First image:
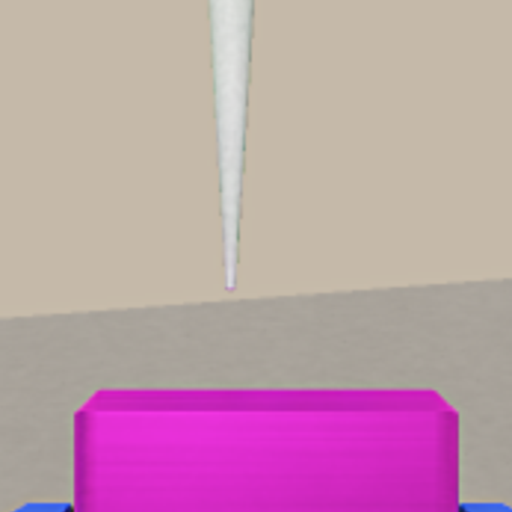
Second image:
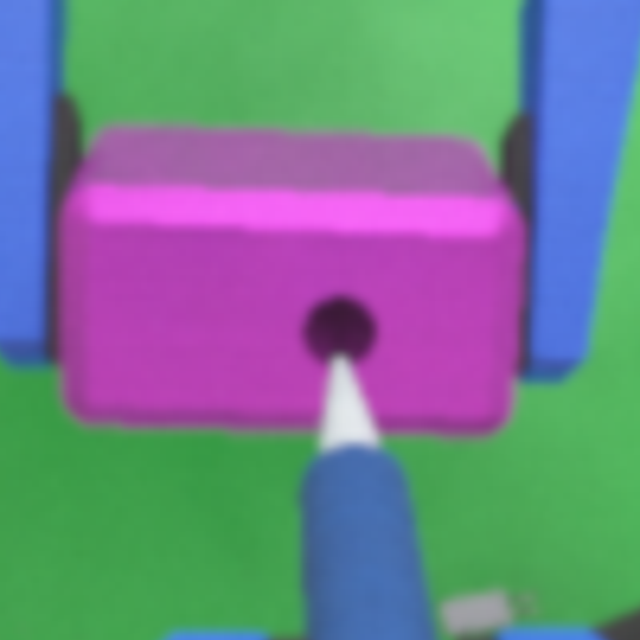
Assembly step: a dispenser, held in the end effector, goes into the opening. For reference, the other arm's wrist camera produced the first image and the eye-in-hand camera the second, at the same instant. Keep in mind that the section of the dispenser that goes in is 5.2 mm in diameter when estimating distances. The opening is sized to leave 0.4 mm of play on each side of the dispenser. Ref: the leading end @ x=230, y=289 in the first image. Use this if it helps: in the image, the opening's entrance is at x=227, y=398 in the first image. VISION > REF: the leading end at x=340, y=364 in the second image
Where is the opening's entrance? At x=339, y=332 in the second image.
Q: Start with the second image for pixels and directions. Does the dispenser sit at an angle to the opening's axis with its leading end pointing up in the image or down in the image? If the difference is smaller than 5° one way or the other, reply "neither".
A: neither

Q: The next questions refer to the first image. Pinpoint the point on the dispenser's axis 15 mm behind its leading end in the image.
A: x=231, y=144

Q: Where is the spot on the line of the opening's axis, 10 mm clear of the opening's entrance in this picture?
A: x=227, y=301

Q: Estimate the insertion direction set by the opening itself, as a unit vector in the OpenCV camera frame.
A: [0.00, 1.00, 0.00]

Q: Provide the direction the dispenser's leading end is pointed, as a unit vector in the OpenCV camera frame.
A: [0.00, 1.00, 0.00]

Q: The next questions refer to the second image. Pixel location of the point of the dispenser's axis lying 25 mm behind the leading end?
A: x=349, y=455

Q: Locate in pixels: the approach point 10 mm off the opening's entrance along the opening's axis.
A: x=343, y=361

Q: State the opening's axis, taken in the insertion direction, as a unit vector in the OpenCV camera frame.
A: [-0.04, -0.33, 0.94]

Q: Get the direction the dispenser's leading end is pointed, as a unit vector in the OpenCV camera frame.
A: [-0.04, -0.33, 0.94]

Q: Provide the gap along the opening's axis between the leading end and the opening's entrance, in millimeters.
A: 11.2

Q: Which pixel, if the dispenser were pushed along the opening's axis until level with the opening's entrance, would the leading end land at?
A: x=336, y=331

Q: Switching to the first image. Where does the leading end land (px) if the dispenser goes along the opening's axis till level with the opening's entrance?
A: x=230, y=398
